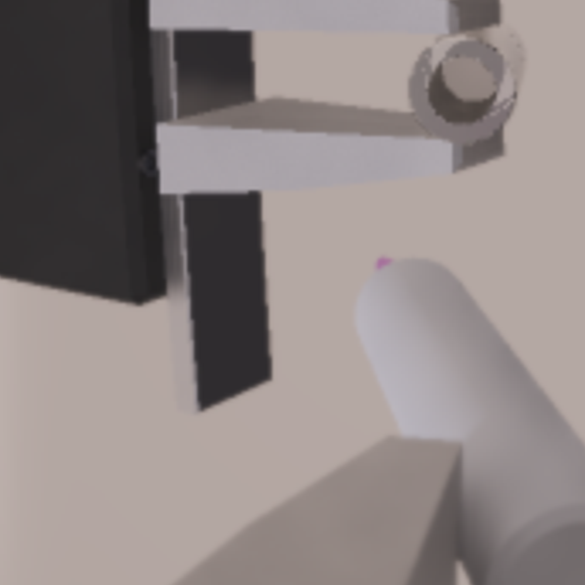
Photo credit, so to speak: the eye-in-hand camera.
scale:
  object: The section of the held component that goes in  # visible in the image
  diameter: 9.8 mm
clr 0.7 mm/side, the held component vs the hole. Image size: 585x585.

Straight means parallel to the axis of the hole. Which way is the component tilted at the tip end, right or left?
Left
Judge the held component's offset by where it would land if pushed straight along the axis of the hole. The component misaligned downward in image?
Yes
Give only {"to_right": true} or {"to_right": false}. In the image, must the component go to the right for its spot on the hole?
{"to_right": true}
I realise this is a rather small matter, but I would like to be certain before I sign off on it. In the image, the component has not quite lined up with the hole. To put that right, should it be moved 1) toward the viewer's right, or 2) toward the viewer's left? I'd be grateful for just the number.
1
